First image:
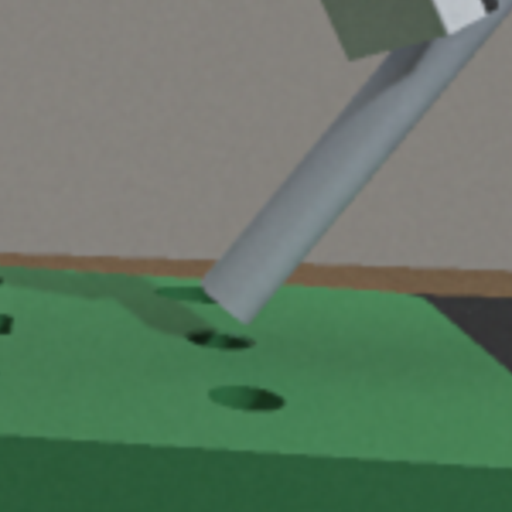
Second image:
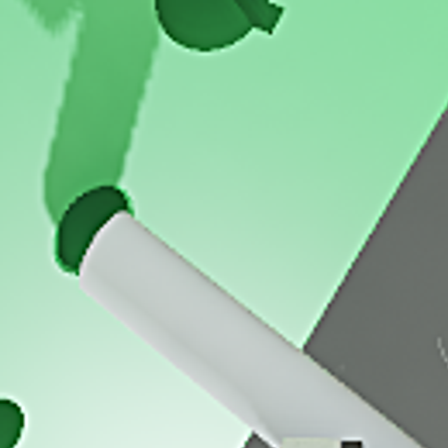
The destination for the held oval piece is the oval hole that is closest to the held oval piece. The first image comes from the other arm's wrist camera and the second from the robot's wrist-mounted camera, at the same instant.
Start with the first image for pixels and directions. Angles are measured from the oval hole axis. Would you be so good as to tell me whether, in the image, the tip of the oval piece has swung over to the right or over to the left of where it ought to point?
It has swung 34.6° over to the left.

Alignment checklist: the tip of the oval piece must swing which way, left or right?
right

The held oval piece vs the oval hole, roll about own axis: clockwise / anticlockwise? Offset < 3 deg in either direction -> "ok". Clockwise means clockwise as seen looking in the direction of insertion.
Anticlockwise

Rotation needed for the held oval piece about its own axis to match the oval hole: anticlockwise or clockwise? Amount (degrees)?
9.0 deg clockwise

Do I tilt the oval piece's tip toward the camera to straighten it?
No.

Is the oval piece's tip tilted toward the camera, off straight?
Yes.

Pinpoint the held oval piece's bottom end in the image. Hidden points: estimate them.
(223, 303)

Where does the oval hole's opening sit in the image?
(219, 338)

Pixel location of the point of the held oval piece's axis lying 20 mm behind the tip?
(321, 186)

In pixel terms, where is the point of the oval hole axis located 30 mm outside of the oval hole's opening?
(239, 113)

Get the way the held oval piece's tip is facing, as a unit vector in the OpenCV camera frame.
[-0.63, 0.77, 0.13]

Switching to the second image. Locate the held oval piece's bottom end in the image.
(104, 251)

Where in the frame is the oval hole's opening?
(93, 230)

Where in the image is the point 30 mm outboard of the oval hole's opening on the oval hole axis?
(161, 374)

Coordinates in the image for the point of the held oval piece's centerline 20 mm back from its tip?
(225, 348)

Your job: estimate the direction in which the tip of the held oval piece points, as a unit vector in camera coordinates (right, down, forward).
[-0.74, -0.60, 0.29]

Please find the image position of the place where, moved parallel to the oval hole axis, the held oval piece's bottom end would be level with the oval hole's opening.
(94, 230)

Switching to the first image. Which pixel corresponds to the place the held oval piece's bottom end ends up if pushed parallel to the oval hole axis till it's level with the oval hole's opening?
(220, 339)
